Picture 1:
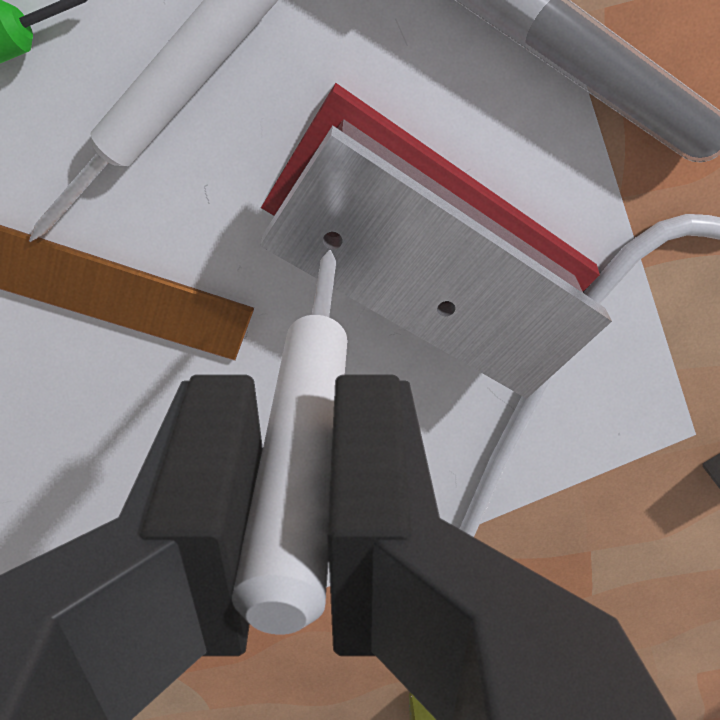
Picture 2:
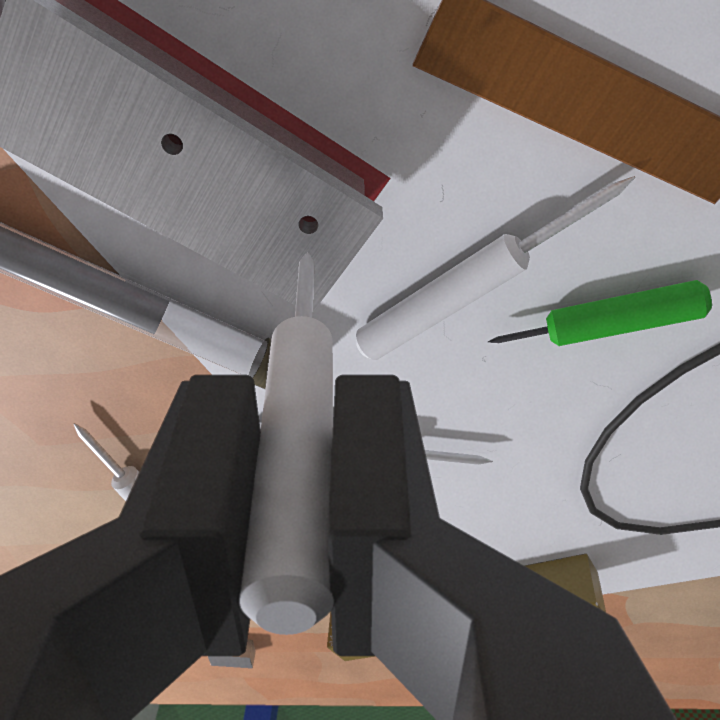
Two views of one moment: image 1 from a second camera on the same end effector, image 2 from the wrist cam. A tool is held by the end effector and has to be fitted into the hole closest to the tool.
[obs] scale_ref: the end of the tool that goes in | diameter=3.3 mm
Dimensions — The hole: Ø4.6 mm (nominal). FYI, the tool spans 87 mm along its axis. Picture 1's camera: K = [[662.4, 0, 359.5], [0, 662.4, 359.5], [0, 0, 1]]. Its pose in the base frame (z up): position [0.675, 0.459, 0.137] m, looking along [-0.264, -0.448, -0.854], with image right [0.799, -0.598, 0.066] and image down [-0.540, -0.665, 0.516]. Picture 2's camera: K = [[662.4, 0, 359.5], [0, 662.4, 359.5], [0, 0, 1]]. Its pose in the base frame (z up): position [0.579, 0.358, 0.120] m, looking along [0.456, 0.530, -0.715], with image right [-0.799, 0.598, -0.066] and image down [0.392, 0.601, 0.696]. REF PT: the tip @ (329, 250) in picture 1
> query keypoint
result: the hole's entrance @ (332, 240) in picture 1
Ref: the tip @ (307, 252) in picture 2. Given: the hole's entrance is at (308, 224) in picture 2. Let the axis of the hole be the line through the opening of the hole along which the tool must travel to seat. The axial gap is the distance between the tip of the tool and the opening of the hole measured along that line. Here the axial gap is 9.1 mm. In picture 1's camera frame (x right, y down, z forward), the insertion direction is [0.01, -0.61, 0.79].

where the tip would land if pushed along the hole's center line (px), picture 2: (309, 233)
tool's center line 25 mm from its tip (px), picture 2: (303, 316)
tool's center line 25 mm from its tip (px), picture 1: (320, 314)
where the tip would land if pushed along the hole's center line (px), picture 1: (331, 231)
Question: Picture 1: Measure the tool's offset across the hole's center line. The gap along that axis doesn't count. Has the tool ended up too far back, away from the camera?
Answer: No
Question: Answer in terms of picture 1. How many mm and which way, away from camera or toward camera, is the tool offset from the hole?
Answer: 2 mm toward the camera.
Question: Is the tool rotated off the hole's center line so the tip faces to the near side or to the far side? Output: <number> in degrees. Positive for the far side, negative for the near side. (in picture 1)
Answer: -0.3
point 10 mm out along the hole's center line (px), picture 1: (330, 262)
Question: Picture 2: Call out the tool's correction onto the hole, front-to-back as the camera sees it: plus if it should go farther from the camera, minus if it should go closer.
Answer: -2 mm
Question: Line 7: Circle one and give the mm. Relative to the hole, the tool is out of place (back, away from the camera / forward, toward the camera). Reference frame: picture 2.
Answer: Back, away from the camera, 2 mm
